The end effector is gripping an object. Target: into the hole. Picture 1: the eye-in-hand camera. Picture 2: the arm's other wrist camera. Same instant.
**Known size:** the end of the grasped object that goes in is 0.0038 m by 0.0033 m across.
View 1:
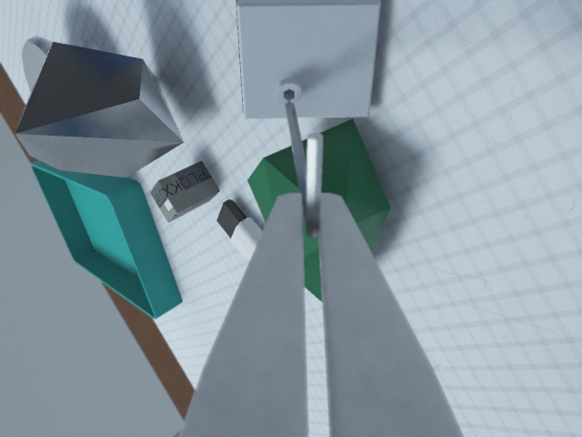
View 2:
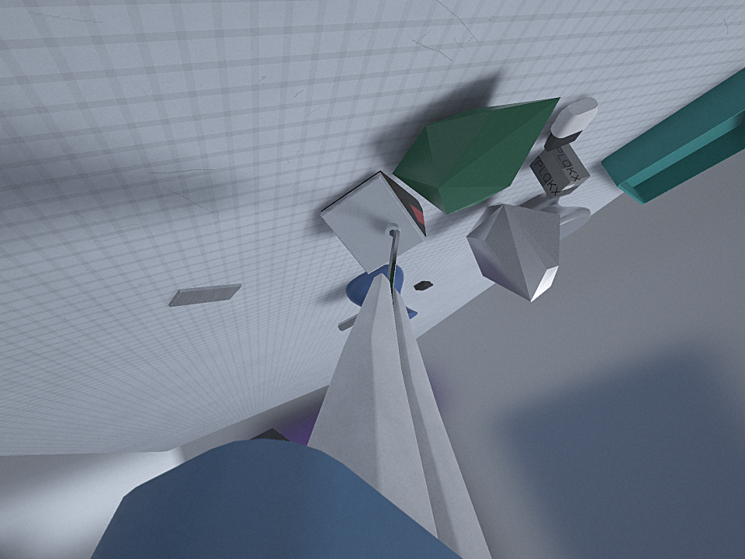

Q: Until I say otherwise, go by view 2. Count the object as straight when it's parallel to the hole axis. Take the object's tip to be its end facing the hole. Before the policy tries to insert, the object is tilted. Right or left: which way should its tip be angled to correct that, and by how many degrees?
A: Left, 3.0 degrees
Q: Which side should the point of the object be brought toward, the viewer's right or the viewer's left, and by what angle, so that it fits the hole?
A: The viewer's left, 3.0°
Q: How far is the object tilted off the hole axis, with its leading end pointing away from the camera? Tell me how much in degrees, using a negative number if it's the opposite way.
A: 1.0
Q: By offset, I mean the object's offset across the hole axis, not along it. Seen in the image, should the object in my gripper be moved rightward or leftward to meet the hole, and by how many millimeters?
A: Leftward, 2.5 mm
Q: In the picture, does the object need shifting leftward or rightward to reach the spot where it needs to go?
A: It needs shifting leftward.
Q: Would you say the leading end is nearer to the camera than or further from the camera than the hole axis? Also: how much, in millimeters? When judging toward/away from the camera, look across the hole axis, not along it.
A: nearer, 1.7 mm
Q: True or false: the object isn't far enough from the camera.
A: True
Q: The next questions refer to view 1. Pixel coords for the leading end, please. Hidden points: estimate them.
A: (289, 105)
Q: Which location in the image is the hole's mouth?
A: (289, 95)
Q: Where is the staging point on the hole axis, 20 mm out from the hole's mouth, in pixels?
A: (291, 121)
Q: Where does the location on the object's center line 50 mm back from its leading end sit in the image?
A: (303, 179)
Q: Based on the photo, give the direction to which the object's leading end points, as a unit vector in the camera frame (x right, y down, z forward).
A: [-0.08, -0.59, 0.80]
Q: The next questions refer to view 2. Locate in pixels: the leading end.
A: (396, 232)
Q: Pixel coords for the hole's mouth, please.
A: (392, 233)
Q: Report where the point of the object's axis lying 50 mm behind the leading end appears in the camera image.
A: (390, 276)
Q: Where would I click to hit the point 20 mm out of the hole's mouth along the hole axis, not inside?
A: (392, 249)
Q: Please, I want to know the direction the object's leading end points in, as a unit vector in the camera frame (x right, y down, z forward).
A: [0.11, -0.51, 0.85]
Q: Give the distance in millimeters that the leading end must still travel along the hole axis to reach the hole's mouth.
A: 2.5 mm
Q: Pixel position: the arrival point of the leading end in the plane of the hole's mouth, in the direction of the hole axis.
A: (396, 230)
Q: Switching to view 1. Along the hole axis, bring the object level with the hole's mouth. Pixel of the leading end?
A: (289, 102)
